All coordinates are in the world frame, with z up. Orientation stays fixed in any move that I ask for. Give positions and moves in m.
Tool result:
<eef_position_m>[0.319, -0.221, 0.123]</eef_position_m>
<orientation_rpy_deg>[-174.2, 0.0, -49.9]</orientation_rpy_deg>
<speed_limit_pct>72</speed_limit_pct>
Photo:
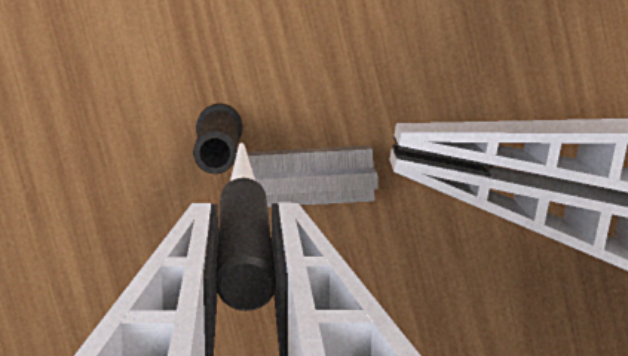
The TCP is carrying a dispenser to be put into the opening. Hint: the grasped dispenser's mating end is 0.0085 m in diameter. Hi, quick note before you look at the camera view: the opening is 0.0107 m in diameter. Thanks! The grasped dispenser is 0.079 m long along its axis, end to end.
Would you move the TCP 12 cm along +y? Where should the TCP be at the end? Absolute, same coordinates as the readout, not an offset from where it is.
[0.319, -0.101, 0.123]
